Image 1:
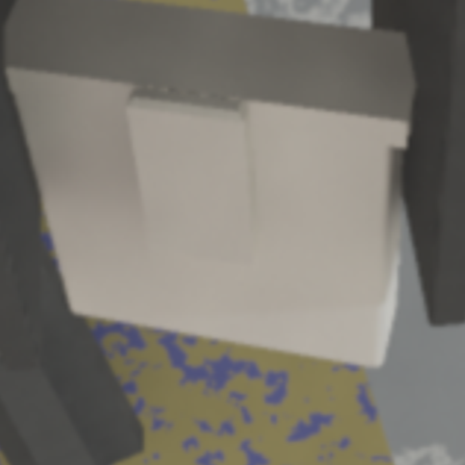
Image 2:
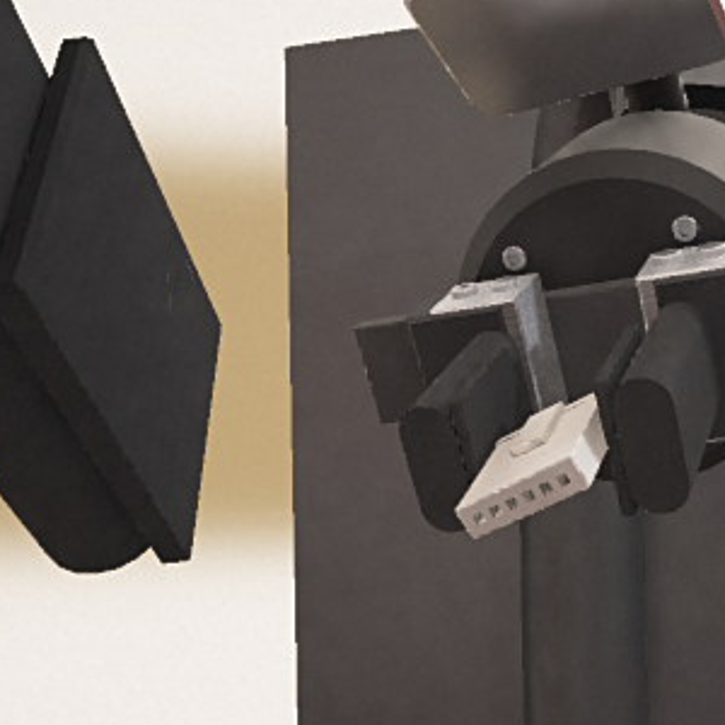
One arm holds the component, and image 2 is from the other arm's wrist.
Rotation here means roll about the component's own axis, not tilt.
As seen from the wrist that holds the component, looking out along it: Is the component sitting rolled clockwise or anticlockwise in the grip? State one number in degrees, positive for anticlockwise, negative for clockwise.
-19
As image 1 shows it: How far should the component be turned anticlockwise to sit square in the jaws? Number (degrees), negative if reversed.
19
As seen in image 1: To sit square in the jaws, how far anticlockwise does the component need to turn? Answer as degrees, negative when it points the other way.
19
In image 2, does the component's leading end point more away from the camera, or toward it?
Toward
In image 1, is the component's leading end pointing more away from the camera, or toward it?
Away
